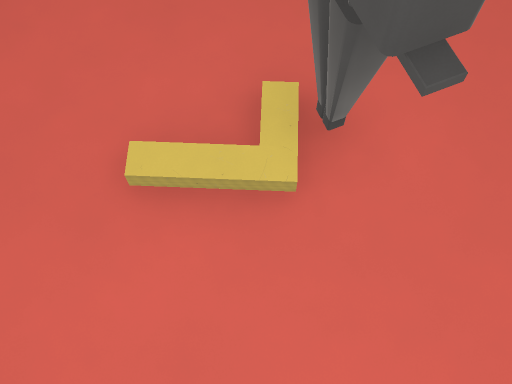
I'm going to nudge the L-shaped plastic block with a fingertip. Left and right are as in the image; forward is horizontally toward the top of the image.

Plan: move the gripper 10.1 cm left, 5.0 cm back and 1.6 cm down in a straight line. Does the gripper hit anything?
Yes.
